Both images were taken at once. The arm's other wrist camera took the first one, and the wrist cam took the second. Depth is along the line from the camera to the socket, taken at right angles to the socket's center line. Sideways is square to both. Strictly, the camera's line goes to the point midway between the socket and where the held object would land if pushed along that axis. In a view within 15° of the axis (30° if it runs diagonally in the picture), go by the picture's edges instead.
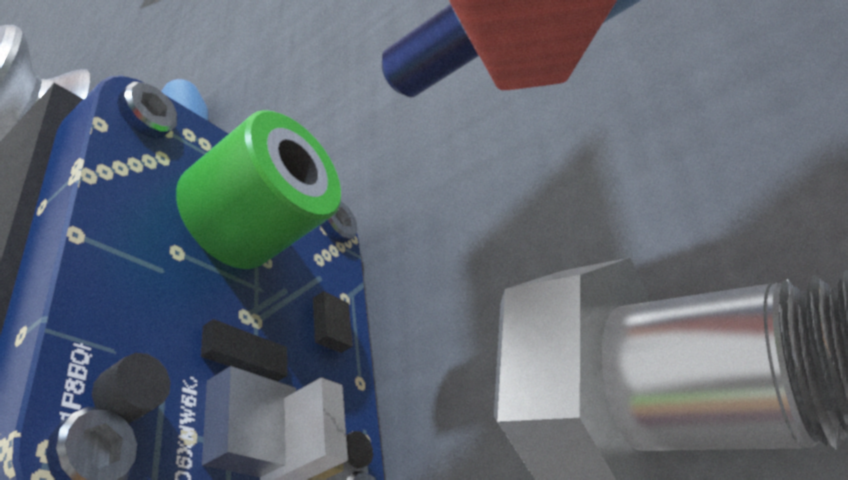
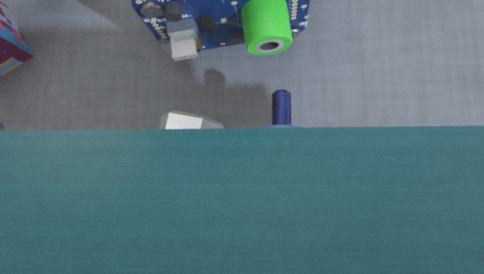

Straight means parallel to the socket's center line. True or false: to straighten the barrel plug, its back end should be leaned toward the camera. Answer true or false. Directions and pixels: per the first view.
false
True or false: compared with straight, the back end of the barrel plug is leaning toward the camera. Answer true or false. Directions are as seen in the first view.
true
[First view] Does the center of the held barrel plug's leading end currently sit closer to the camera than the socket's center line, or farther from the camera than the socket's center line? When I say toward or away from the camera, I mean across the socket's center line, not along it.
farther
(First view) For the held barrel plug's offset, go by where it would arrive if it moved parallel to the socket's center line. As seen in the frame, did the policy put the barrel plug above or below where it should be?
Above
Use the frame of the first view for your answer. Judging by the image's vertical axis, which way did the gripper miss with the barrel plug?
Up
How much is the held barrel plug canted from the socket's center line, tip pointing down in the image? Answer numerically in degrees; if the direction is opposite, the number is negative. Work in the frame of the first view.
-4
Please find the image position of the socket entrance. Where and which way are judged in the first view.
(298, 162)
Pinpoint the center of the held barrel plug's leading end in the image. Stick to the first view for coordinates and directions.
(394, 77)
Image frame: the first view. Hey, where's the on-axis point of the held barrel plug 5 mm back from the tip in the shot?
(432, 51)
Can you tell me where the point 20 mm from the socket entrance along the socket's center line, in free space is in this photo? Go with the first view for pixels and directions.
(441, 52)
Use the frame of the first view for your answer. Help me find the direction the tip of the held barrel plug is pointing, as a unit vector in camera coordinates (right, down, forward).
[-0.77, 0.37, 0.52]
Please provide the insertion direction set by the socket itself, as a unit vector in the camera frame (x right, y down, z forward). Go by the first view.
[-0.76, 0.47, 0.44]
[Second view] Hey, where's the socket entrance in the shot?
(269, 46)
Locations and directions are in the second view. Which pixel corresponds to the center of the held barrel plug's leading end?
(281, 91)
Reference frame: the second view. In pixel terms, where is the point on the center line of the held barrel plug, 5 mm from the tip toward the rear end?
(281, 108)
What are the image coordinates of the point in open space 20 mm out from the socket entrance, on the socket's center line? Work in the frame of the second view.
(278, 111)
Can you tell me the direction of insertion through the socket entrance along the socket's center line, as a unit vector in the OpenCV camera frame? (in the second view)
[-0.12, -0.98, 0.17]
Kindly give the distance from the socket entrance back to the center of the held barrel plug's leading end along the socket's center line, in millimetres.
14.2 mm
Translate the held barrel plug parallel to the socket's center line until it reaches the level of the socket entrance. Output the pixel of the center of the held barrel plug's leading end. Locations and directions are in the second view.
(274, 45)
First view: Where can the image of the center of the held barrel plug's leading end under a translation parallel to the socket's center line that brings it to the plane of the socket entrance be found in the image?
(297, 152)
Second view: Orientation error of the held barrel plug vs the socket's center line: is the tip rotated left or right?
right
